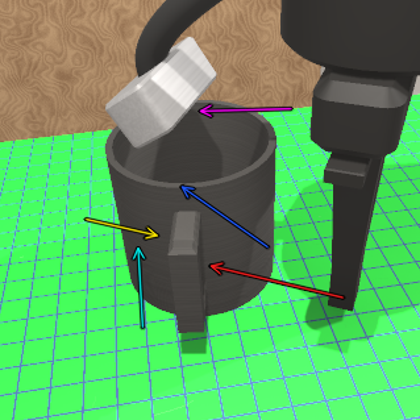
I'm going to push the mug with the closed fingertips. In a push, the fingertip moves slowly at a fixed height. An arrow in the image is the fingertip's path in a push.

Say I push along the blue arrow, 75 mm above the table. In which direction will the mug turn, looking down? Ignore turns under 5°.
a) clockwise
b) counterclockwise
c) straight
a
